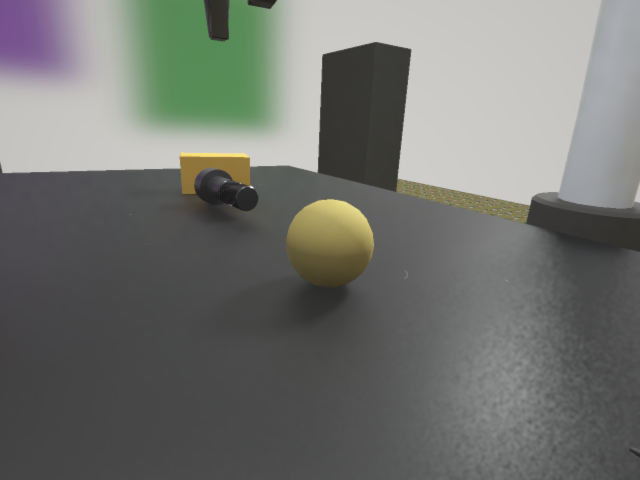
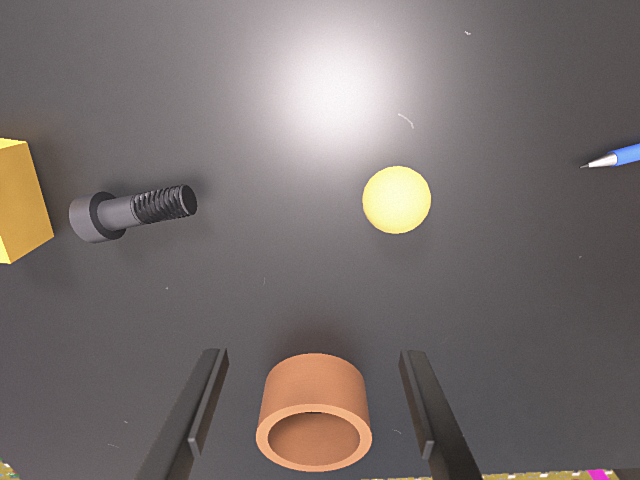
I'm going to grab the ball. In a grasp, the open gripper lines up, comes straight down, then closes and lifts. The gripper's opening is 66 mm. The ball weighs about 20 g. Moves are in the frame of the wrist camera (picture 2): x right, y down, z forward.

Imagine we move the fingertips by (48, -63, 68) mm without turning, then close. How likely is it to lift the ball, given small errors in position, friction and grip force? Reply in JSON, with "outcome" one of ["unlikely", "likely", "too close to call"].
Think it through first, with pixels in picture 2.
Open fingertips: (341, 208) and (451, 209)
Their height above the table: 23 mm
Way in: clear.
The fingers overlap it by 17 mm from their tips.
Width at the pads: 38 mm
Once gripped, the pads press on it about 10° from head-on.
Weight: about 20 g
Center of mass: (395, 200), 4 mm horizontally from the middle of where it's gripped
The pads can hold that.
Answer: {"outcome": "likely"}
